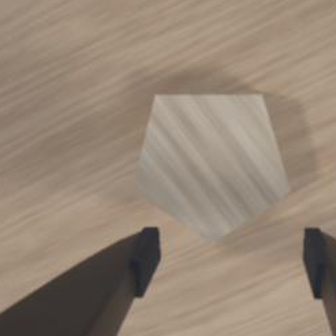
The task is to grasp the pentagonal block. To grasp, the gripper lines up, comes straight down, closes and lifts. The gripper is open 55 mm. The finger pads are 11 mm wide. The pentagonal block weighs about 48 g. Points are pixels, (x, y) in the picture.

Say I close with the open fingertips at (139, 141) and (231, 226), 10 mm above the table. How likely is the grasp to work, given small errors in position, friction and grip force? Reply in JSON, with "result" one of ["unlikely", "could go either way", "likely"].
{"result": "likely"}
